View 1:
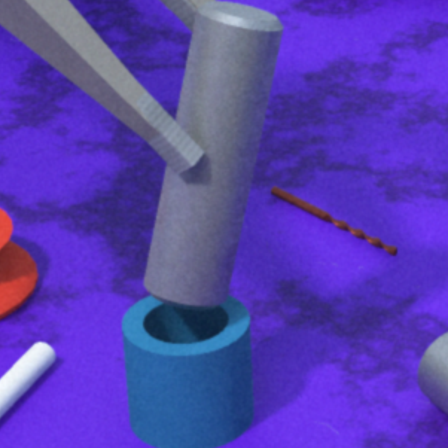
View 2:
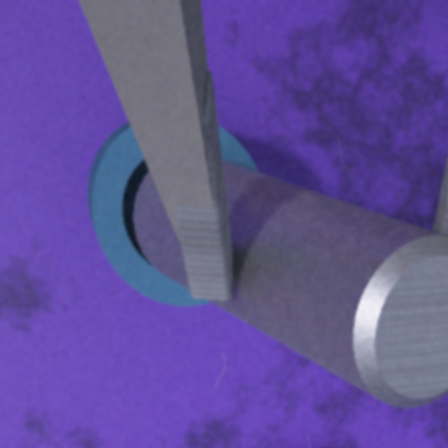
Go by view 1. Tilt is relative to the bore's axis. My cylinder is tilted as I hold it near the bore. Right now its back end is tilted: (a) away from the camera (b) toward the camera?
a
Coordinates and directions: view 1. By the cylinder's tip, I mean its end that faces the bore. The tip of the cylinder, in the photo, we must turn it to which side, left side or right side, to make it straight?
right
